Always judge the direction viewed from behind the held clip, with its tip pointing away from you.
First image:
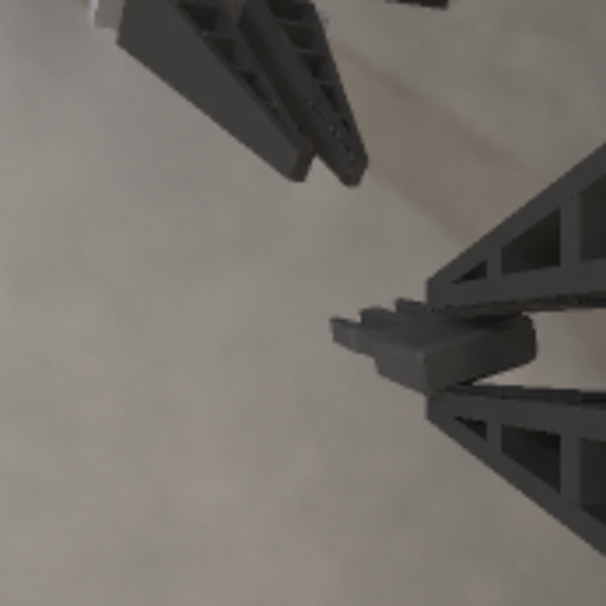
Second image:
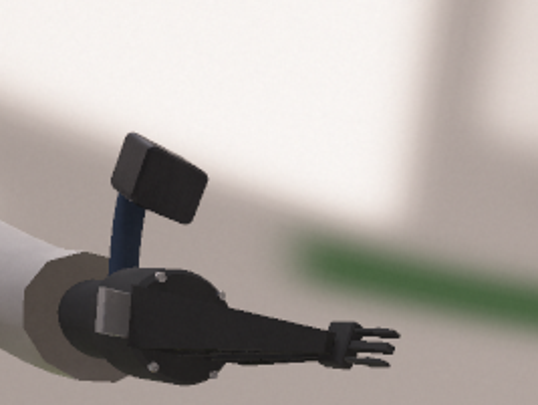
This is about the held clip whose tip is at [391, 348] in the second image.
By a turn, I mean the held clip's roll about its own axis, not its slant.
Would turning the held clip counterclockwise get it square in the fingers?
No
